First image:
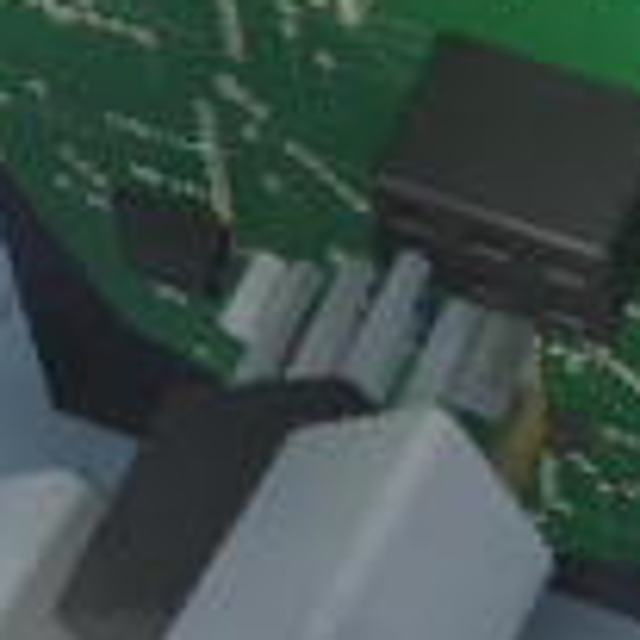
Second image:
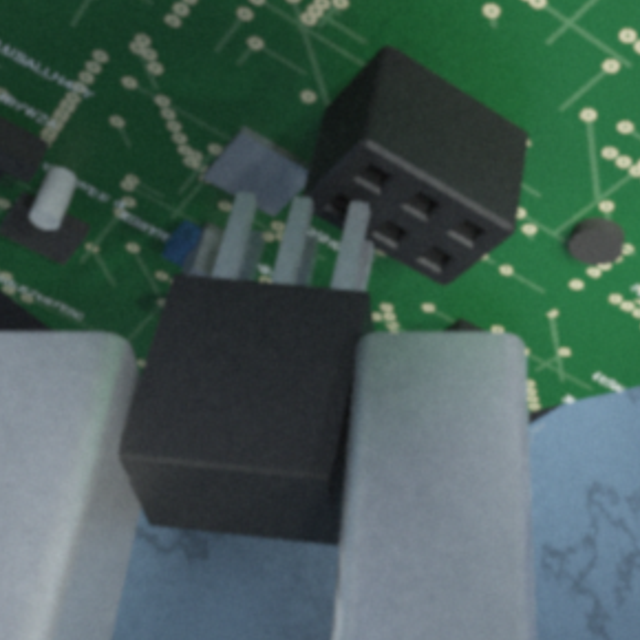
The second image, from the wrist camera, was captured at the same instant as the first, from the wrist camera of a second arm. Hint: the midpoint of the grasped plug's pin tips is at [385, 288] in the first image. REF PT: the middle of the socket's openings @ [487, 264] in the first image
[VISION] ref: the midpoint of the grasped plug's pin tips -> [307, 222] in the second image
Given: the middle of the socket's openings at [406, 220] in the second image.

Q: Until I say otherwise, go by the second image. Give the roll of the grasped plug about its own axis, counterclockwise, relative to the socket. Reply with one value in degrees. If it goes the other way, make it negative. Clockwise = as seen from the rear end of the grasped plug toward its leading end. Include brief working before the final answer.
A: Across its leading end, its midline runs from [243, 217] to [371, 228]
Matched to the socket, that would run from [250, 191] to [361, 252]
So it's rolled about 37° counterclockwise
So: +37

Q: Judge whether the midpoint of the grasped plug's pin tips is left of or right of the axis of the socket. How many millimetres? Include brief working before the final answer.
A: Leading end at [307, 222], socket at [406, 220]
Gap along the axis ≈ 1.1 mm
Pushed straight in, it lands at [309, 213]
Its miss has a component of 96.4 px left
Scale that way ≈ 11.19 px/mm
Offset = 96.4 / 11.19 = 8.6 mm
So: Left, 8.6 mm

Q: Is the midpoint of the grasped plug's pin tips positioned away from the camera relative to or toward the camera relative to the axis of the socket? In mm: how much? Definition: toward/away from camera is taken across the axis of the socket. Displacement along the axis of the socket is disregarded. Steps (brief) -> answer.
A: The second image: leading end at [307, 222], socket at [406, 220]
The first image: leading end at [385, 288], socket at [487, 264]
Let g be the gap along the axis, d the offset away from the second image's camera, and s the offset to the right in the second image
s ≈ -8.6 mm
In the second image it looks 2.0 mm out along the axis: 0.76 g + 0.65 d + 0.03 s = 2.0
In the first image it looks -5.3 mm across the axis (right is positive): 0.63 d + 0.78 s = -5.3
Solving: g = 1.1 mm, d = 2.2 mm
So: Away, 2.2 mm

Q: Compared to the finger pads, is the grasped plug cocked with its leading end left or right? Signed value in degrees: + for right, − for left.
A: +7

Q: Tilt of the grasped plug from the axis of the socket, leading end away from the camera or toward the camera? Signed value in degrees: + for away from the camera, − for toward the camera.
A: 0
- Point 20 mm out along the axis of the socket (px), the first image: [358, 525]
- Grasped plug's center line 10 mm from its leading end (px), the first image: [321, 413]
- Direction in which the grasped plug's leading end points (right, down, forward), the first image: [0.37, -0.78, 0.50]
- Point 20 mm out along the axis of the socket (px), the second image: [369, 404]
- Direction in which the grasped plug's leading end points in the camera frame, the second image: [0.12, -0.82, 0.55]
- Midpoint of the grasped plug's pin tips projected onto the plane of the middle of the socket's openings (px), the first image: [392, 275]
